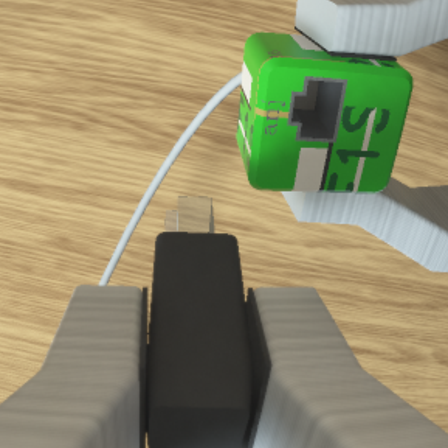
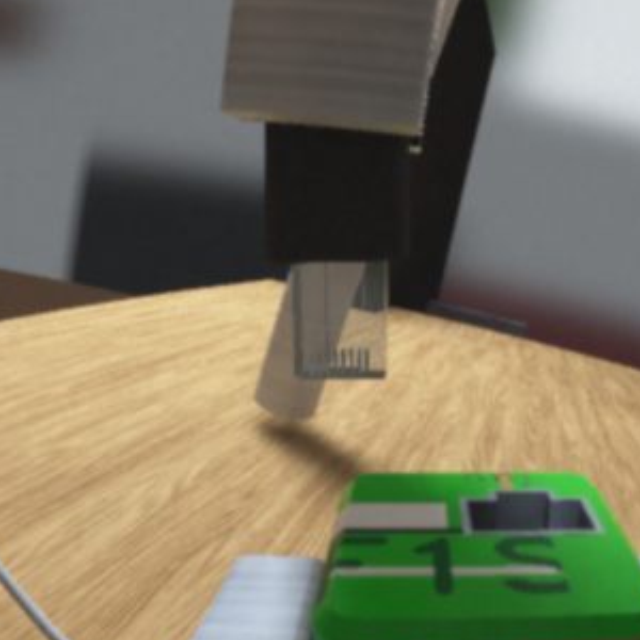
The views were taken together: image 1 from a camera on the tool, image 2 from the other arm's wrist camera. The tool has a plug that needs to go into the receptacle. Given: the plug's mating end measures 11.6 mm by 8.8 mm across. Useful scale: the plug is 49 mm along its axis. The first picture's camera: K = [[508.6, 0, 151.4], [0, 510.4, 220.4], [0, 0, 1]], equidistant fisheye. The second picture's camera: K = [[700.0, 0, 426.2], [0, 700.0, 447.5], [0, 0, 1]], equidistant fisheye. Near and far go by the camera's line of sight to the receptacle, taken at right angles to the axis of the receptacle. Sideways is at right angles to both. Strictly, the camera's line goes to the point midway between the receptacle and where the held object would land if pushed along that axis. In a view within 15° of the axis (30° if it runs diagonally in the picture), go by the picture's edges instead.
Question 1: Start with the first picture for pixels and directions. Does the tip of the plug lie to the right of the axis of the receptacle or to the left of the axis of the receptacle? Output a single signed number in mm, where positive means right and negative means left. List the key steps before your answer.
Leading end at [193, 220], receptacle at [321, 110]
Gap along the axis ≈ 8.5 mm
Pushed straight in, it lands at [191, 197]
Its miss has a component of 152.0 px left
Scale that way ≈ 4.86 px/mm
Offset = 152.0 / 4.86 = 31.3 mm
Answer: -31.3

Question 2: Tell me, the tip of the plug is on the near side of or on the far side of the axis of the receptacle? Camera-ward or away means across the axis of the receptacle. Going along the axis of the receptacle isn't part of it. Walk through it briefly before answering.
The first picture: leading end at [193, 220], receptacle at [321, 110]
The second picture: leading end at [342, 374], receptacle at [529, 515]
Let g be the gap along the axis, d the offset away from the first picture's camera, and s the offset to the right in the first picture
s ≈ -31.3 mm
In the first picture it looks 3.6 mm out along the axis: 0.48 g + 0.83 d + 0.28 s = 3.6
In the second picture it looks 16.5 mm out along the axis: 0.91 g - 0.23 d - 0.35 s = 16.5
Solving: g = 8.6 mm, d = 9.9 mm
Answer: far side

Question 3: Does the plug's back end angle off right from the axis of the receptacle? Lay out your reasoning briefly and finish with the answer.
Leading end at [193, 220]
30 mm back along its center line: [195, 334]
If it were straight, that would be at [202, 333]
The difference has a component of 6.6 px left
At about 6.37 px/mm, that's 6.6 / 6.37 = 1.0 mm
Its back end leans asin(1.0 / 30) = 2° that way, so its leading end points right
Answer: no

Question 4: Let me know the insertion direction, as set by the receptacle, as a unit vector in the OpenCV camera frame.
[0.01, -0.58, 0.81]

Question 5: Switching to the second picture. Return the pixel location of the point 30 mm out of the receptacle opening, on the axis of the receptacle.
[544, 212]

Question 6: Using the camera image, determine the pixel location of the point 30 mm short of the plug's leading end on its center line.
[340, 144]

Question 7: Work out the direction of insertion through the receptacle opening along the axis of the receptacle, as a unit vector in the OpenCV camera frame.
[-0.01, 0.94, 0.34]

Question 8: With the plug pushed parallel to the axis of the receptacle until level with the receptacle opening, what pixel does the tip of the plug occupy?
[344, 435]

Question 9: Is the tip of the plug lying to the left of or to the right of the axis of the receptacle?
left
